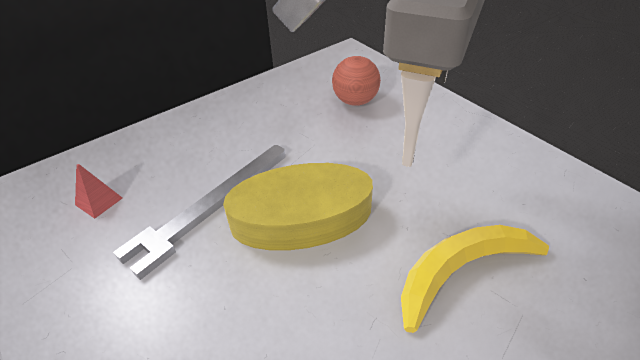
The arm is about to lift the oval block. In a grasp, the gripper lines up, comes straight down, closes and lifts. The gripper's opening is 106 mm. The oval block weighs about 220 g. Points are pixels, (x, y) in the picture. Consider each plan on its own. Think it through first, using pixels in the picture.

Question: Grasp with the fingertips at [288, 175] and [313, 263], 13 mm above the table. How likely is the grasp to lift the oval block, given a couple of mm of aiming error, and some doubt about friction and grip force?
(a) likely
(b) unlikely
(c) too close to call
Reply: Way in: clear.
The fingers overlap it by 21 mm from their tips.
Width at the pads: 70 mm
Once gripped, the pads press on it head-on.
Weight: about 220 g
Center of mass: [300, 204], 2 mm horizontally from the middle of where it's gripped
The pads can hold that.
Answer: a

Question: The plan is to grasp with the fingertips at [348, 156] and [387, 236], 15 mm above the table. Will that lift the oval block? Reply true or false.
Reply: Way in: clear.
The fingers overlap it by 18 mm from their tips.
They meet a corner or a slope.
That's too steep for friction to hold.
Answer: false

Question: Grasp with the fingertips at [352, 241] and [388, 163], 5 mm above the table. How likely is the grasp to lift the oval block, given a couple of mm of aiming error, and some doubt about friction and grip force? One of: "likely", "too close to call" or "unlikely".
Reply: Way in: clear.
The fingers overlap it by 28 mm from their tips.
They only catch its edge, so the first finger pushes it aside.
Answer: unlikely
